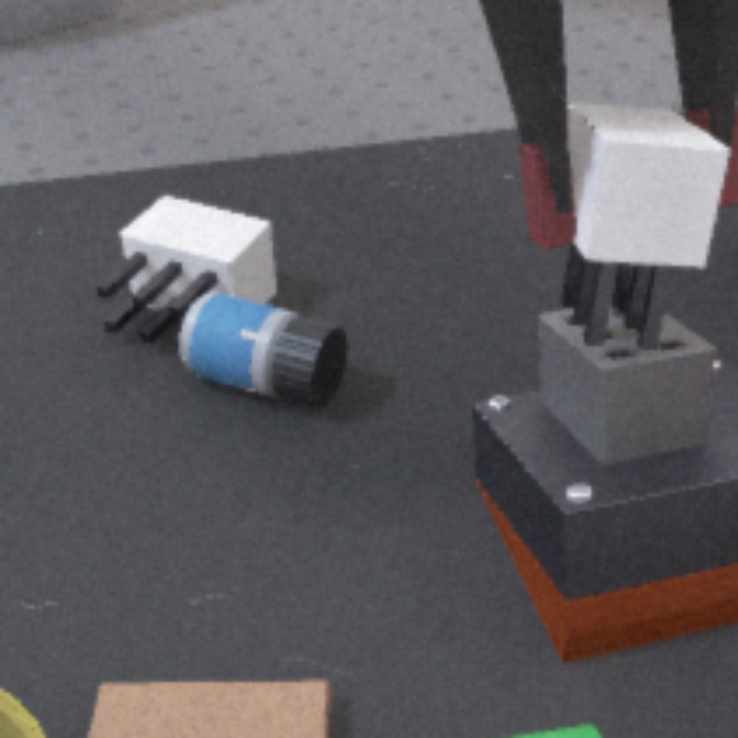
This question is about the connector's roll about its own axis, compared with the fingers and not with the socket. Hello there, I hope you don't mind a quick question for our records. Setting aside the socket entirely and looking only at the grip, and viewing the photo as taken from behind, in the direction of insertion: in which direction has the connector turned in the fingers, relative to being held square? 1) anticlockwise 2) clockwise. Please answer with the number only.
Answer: 2
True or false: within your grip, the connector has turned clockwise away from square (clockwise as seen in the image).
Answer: True
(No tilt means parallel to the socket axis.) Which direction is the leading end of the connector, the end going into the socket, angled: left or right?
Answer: left
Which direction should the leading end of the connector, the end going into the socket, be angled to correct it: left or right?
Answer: right
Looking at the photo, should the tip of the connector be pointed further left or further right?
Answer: It should be pointed further right.
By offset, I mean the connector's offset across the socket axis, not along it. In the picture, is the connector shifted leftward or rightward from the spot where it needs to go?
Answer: It's shifted leftward.
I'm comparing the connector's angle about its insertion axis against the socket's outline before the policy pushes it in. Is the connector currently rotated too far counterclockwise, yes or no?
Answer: No.
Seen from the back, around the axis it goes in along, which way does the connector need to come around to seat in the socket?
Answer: Counterclockwise
